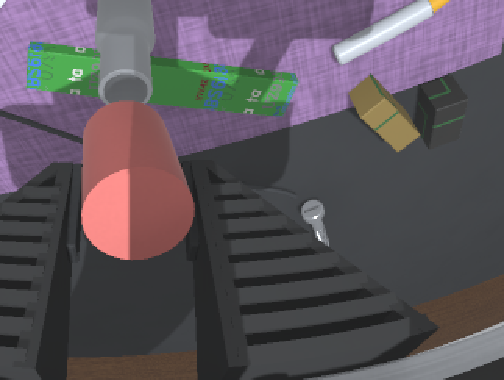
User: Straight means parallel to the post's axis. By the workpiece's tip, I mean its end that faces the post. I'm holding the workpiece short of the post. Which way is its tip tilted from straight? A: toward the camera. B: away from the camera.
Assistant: B
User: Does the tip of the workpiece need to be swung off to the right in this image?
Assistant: Yes.
